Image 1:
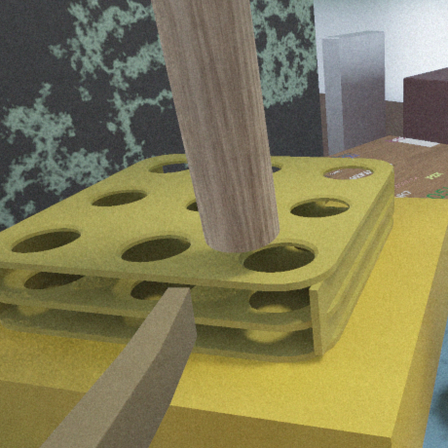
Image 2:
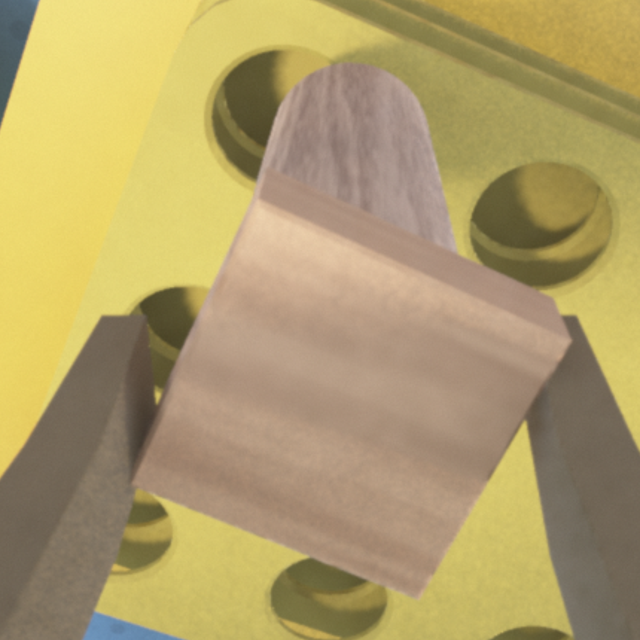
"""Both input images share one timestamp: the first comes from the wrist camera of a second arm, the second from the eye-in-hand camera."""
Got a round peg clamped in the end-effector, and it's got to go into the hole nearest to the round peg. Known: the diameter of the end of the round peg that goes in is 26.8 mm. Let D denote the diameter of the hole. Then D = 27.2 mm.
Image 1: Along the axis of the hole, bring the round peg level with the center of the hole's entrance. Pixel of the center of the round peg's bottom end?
[246, 259]
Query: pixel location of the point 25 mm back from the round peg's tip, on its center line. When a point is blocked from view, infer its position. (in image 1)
[231, 167]
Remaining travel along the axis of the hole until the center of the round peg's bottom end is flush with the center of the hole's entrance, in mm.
11 mm
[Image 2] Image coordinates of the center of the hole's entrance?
[286, 124]
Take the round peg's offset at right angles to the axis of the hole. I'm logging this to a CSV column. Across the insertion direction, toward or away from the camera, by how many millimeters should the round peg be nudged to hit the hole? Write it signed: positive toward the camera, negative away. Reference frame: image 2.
-3
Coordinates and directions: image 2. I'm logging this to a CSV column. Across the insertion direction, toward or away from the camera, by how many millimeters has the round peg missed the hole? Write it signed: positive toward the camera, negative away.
3
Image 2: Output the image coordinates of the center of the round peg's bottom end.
[350, 141]
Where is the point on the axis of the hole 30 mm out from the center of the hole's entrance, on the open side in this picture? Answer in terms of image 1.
[269, 176]
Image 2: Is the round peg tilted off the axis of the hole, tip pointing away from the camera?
Yes
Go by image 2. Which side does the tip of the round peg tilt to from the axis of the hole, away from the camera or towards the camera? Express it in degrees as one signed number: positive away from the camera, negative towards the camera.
8
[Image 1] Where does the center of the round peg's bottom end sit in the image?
[242, 232]
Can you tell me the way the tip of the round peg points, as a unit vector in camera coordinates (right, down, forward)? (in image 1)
[0.05, 0.81, 0.58]
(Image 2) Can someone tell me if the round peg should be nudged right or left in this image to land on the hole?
It should be nudged left.
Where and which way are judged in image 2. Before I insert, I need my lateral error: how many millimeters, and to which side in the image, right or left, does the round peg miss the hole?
12 mm, right
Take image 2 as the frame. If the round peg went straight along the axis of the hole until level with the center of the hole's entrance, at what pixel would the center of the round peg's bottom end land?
[352, 118]
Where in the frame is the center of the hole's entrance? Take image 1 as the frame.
[278, 254]
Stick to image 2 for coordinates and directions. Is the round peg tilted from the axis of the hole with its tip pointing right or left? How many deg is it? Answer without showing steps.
0°
